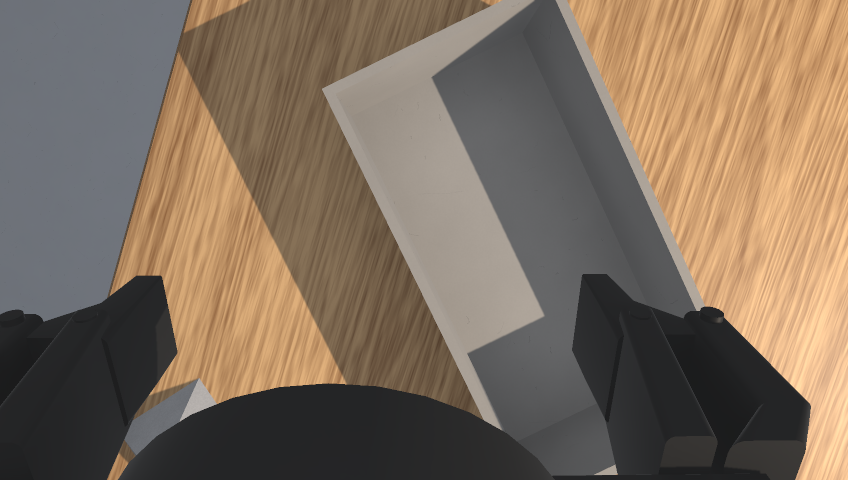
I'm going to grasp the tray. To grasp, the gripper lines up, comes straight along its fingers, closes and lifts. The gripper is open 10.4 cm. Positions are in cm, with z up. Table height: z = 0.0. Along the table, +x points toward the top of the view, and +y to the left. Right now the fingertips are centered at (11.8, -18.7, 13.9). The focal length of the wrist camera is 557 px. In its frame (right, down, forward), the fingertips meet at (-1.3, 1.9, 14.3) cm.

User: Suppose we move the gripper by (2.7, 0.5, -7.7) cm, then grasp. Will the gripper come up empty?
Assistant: Yes

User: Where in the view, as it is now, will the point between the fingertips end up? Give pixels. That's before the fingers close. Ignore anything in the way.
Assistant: (375, 206)

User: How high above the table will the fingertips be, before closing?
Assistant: 6.3 cm

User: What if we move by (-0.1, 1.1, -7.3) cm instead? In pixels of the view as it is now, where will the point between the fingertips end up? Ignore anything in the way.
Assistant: (359, 278)

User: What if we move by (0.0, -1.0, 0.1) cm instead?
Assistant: (412, 315)

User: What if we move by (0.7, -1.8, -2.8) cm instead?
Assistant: (441, 275)

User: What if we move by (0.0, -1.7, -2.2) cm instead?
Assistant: (437, 299)

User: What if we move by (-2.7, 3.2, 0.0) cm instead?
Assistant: (252, 420)

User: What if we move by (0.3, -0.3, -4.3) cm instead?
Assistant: (392, 280)

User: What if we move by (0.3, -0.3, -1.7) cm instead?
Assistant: (389, 293)
